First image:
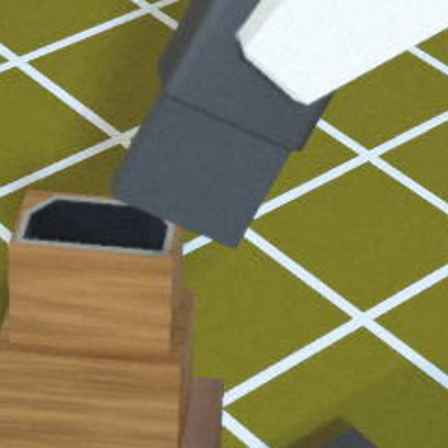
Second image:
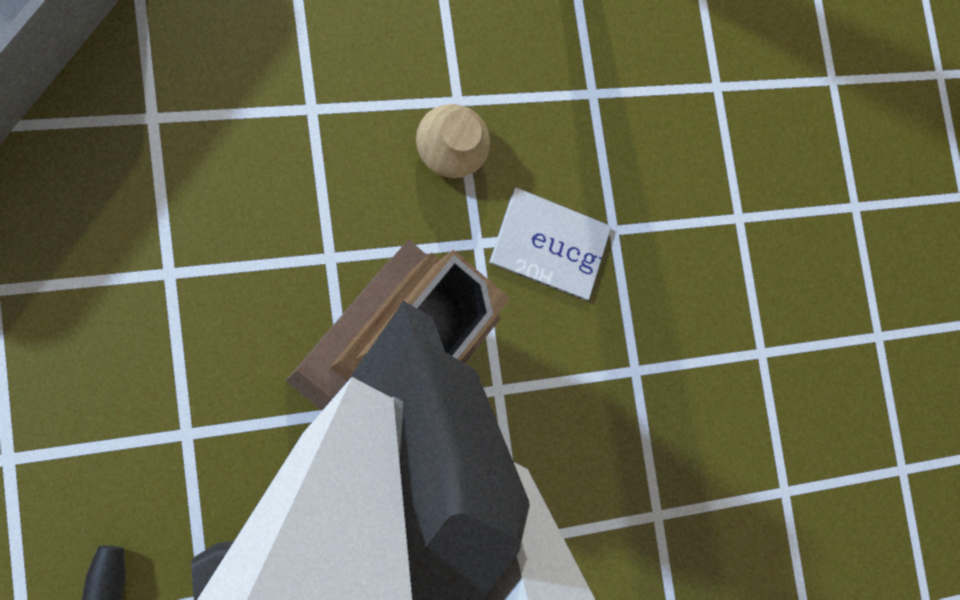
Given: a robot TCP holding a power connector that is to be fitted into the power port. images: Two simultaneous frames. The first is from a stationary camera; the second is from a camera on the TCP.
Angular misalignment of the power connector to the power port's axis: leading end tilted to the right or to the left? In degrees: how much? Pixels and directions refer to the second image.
right, 2°
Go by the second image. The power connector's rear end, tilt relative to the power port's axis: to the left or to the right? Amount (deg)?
left, 2°
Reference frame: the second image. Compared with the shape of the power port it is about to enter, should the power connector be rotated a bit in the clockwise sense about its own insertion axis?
Yes
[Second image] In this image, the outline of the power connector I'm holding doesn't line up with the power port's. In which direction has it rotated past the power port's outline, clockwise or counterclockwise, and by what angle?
Counterclockwise, 10°.
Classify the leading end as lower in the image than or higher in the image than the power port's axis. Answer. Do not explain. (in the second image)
lower
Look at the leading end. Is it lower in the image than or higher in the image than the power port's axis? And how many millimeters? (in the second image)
lower, 7.1 mm
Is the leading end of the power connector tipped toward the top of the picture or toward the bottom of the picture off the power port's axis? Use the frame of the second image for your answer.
up
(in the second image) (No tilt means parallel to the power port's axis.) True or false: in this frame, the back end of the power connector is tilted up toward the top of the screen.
False
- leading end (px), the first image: (171, 210)
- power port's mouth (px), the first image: (98, 224)
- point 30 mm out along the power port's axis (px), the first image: (100, 59)
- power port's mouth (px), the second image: (440, 324)
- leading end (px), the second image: (393, 361)
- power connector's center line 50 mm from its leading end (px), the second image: (435, 541)
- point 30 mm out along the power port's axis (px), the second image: (482, 304)
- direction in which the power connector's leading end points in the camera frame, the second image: [-0.19, -0.38, 0.91]
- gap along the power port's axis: 6.0 mm
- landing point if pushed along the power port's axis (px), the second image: (388, 363)
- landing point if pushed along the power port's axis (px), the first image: (170, 242)
